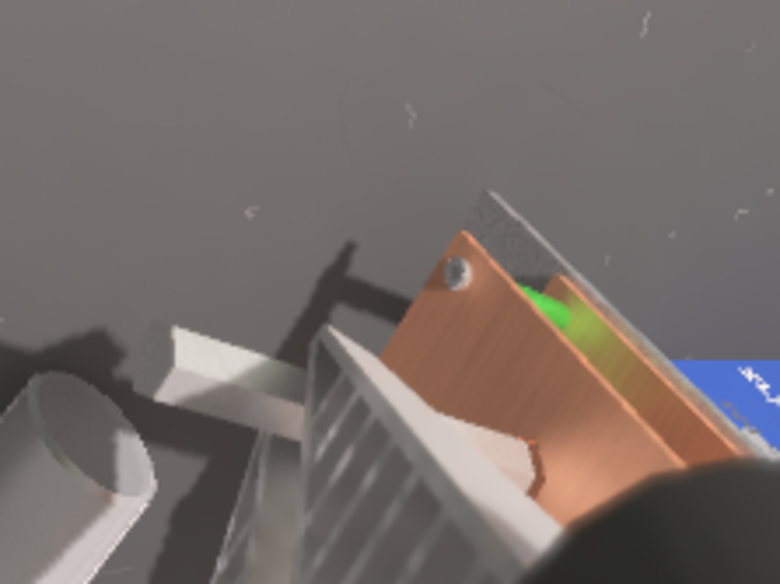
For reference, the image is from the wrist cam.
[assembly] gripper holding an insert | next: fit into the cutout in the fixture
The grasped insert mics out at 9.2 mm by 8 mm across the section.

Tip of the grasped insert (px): [510, 468]
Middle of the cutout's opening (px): [519, 471]
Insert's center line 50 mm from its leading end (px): [268, 394]
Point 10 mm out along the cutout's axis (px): [476, 458]
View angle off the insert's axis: 38 deg
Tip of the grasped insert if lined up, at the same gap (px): [511, 468]
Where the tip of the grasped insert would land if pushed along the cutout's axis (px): [518, 470]
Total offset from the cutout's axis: 0 mm
